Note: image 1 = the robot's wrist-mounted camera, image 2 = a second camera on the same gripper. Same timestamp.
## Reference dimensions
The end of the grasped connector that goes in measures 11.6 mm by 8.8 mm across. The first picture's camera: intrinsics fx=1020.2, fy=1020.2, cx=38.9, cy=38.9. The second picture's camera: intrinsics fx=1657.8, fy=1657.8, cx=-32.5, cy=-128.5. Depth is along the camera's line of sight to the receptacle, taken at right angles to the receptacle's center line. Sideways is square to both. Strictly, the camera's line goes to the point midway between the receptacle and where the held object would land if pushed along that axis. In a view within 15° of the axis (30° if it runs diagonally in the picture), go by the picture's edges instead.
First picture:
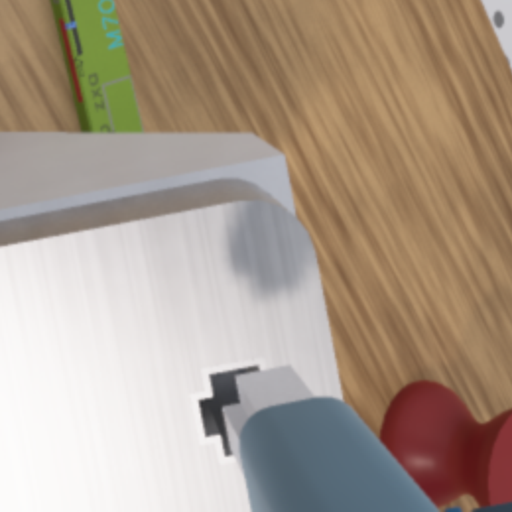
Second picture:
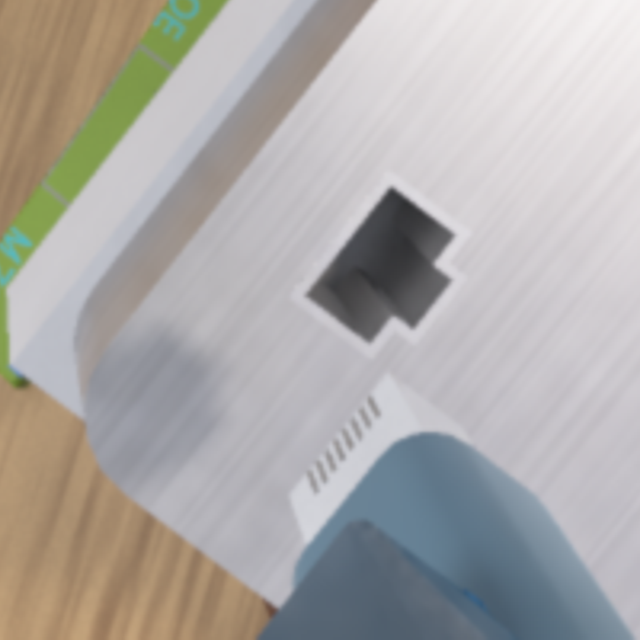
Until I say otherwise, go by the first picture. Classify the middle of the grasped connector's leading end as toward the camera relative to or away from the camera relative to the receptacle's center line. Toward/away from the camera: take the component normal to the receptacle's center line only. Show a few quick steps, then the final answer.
The first picture: tip at (271, 417), receptacle at (241, 410)
The second picture: tip at (374, 459), receptacle at (380, 265)
Let g be the gap along the axis, d the offset away from the first picture's camera, and s the offset to the right in the first picture
s ≈ 3.1 mm
In the first picture it looks 2.0 mm out along the axis: 0.41 g + 0.91 d - 0.02 s = 2.0
In the second picture it looks 10.2 mm out along the axis: 0.36 g - 0.45 d - 0.82 s = 10.2
Solving: g = 24.5 mm, d = -8.8 mm
Final answer: toward
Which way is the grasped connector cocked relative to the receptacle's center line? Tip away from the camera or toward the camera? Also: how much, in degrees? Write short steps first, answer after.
Tip at (271, 417)
20 mm back along its center line: (319, 495)
If it were straight, that would be at (316, 501)
The difference has a component of 4.2 px toward the camera
At about 10.0 px/mm, that's 4.2 / 10.0 = 0.4 mm
Its back end leans asin(0.4 / 20) = 1° that way, so its tip points away from the camera
Final answer: away, 1°
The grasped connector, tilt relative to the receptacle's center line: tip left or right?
left
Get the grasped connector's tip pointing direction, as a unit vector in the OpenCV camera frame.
[-0.01, -0.01, 1.00]
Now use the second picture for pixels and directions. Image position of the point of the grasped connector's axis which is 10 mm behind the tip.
(404, 522)
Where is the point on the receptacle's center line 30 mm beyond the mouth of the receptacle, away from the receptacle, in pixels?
(484, 392)
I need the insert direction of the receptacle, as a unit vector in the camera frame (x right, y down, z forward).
[0.01, -0.05, 1.00]
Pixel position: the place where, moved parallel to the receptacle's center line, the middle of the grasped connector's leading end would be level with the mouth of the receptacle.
(308, 345)
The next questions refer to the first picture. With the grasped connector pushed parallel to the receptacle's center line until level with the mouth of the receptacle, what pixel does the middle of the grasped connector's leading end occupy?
(233, 346)
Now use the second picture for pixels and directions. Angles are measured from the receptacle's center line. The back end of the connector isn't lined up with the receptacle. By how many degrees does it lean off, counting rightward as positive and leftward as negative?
-2°
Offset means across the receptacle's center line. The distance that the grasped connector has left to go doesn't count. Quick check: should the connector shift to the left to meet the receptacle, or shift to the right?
It should shift to the right.
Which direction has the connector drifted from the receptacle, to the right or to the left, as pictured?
It has drifted to the left.
